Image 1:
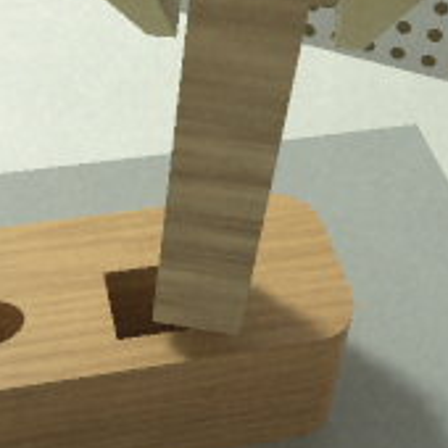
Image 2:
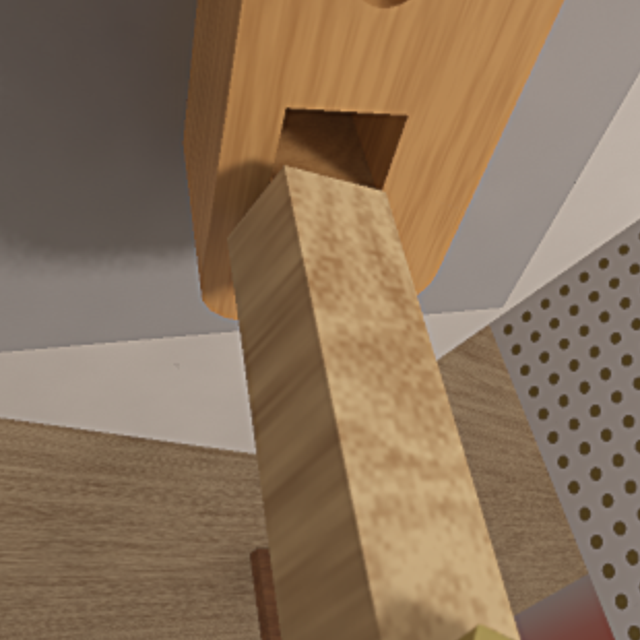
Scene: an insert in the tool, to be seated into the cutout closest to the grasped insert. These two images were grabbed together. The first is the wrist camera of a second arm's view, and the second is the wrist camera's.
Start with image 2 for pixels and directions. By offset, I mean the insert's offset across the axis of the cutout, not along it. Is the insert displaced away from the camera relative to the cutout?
Yes
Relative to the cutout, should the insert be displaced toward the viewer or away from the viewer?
Toward the viewer
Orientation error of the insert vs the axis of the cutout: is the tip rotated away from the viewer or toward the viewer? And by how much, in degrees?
toward, 3.3 degrees
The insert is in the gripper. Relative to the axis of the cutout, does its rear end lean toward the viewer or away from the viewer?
away
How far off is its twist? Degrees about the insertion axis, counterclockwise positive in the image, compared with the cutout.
-19.0
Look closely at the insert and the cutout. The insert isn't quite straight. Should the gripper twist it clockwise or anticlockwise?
anticlockwise
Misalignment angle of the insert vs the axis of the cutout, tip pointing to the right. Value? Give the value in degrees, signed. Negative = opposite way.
1.4
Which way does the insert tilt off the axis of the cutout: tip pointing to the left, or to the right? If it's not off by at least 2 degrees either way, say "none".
none
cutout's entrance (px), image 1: (152, 299)
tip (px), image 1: (200, 296)
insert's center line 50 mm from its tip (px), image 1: (237, 68)
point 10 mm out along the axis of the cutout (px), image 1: (153, 262)
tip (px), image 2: (307, 212)
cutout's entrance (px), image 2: (336, 157)
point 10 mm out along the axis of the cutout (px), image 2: (353, 213)
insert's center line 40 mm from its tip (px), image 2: (372, 511)
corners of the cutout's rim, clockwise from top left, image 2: (285, 107), (408, 115), (379, 198), (266, 198)
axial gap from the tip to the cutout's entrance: 2.5 mm
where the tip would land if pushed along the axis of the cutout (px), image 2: (304, 199)
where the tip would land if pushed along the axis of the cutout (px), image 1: (199, 305)
